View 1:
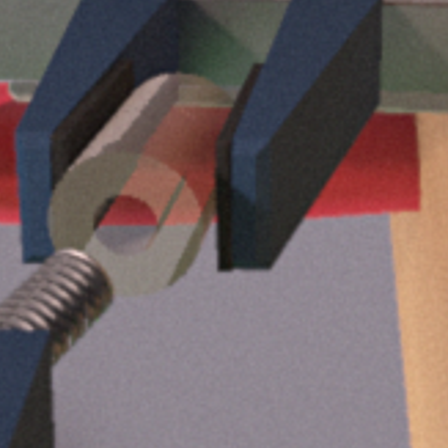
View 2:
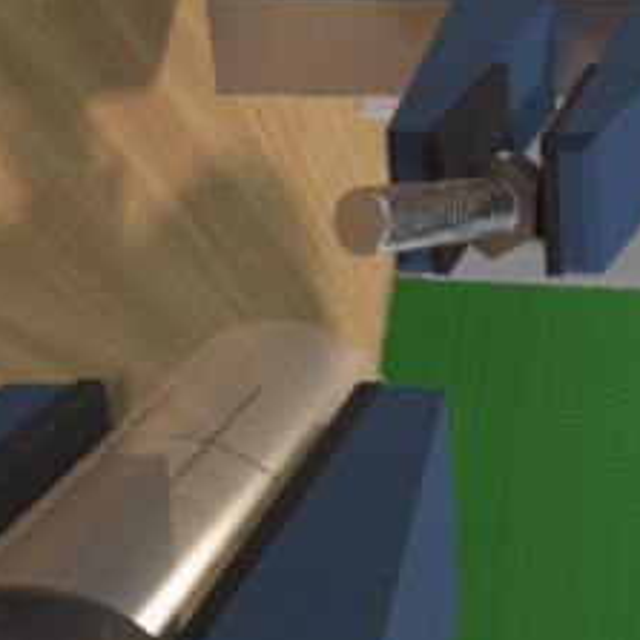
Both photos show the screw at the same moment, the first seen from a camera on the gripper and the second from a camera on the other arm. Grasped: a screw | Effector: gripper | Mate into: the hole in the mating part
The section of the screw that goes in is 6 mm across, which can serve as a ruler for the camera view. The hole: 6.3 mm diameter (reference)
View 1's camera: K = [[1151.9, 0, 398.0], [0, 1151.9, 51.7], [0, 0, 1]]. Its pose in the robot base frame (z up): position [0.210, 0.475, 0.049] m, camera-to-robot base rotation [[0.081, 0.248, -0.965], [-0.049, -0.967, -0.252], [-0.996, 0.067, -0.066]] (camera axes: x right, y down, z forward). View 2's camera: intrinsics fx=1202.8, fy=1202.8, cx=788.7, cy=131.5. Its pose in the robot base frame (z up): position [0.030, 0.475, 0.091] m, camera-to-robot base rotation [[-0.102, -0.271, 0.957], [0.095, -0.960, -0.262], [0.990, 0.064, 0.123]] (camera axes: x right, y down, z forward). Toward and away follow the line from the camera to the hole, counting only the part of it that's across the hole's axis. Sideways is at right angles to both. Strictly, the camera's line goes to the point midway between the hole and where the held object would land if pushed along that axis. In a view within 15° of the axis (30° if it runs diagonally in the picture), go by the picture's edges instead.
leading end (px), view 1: [83, 279]
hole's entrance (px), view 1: [125, 225]
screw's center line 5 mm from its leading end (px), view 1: [40, 321]
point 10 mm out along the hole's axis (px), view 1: [97, 270]
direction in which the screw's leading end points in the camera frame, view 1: [0.38, -0.44, 0.81]
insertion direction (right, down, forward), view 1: [0.02, -0.25, 0.97]
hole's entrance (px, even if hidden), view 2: [287, 423]
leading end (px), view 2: [359, 222]
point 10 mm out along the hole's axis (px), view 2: [341, 356]
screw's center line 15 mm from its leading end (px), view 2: [467, 210]
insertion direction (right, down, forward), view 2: [0.00, 0.26, -0.96]
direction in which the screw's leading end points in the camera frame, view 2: [-0.35, 0.01, -0.94]
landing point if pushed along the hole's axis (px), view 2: [236, 343]
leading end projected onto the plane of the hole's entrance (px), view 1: [152, 169]
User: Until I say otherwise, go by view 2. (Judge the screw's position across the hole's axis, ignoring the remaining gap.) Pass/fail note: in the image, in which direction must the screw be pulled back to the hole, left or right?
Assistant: Right
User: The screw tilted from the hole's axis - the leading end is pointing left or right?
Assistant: left
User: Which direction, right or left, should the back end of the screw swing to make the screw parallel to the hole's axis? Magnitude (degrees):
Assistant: 25° left
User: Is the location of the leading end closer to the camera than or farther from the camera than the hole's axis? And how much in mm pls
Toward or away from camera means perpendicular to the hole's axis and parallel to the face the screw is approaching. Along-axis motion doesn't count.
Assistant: 2.4 mm closer
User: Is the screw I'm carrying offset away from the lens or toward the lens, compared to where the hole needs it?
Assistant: It's offset toward the lens.
